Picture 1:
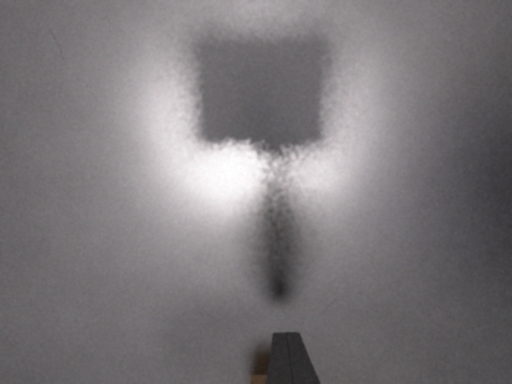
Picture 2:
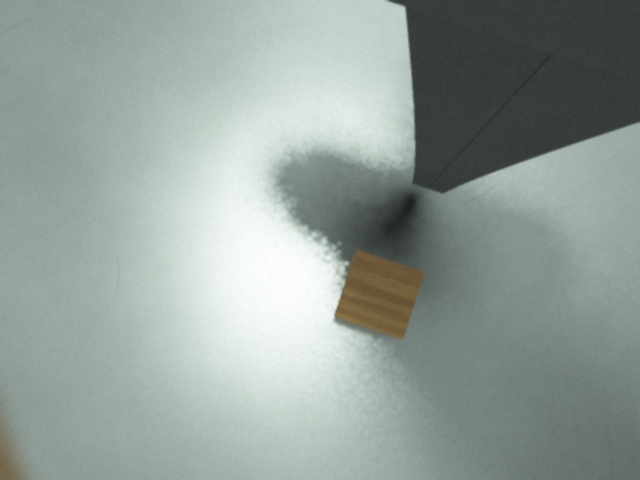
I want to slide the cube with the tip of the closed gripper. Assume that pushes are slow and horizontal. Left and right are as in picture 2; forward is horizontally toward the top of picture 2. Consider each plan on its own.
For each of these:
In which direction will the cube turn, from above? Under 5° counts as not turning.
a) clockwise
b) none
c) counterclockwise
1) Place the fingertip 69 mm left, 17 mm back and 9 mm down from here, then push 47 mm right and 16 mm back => b
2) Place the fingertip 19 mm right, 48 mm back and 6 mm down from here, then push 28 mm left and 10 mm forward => b
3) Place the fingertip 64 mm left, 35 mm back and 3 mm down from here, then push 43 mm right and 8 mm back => c
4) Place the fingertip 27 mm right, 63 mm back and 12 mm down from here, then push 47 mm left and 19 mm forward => a
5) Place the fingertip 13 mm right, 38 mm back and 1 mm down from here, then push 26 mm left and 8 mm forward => c
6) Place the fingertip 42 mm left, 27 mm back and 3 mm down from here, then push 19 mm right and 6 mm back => b
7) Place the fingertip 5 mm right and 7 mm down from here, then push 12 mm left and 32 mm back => a
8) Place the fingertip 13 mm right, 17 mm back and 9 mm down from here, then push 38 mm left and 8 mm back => c
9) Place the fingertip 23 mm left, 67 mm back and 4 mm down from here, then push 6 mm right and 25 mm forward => b
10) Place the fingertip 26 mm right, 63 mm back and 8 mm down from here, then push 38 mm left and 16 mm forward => a
